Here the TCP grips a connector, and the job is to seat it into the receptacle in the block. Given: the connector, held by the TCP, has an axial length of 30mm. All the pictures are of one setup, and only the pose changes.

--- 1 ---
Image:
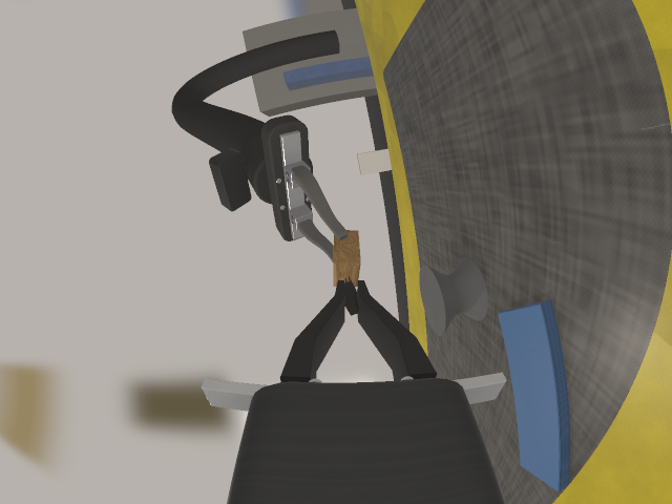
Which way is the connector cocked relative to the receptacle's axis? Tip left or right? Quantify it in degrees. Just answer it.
3° left
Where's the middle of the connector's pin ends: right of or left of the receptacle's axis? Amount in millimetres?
5 mm right
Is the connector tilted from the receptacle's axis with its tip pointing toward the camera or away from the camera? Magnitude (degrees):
19° away
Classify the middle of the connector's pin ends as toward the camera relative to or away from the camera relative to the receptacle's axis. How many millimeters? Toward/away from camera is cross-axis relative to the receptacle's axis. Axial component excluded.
9 mm toward
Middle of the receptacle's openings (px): (342, 275)
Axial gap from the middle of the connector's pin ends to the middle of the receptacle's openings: 12 mm

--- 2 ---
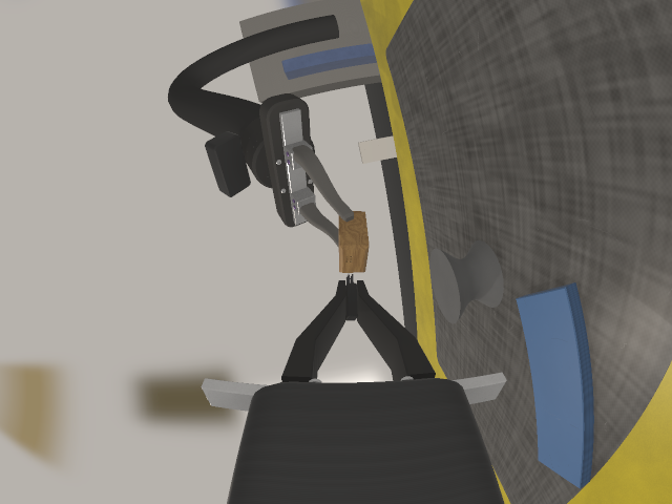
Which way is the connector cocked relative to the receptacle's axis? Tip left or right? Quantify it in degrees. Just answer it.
1° left
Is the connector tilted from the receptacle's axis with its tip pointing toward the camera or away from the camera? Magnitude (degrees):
6° toward
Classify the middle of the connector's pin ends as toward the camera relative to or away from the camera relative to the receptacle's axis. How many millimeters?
4 mm away
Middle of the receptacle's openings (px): (348, 259)
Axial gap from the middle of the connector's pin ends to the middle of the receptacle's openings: 11 mm
